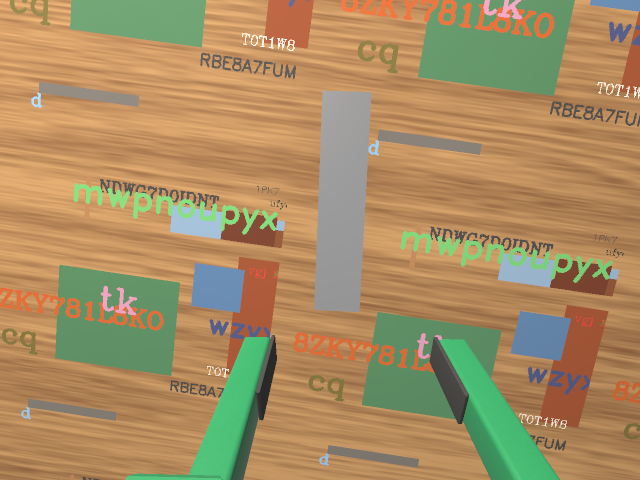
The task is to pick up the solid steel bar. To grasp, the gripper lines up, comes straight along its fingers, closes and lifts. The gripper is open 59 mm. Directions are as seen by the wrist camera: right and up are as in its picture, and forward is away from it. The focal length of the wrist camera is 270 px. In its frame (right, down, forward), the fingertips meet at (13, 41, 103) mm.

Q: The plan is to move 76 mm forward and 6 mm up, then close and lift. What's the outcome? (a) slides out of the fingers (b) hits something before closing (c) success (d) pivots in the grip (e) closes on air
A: d

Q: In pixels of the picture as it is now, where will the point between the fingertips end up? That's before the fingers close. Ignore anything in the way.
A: (338, 293)
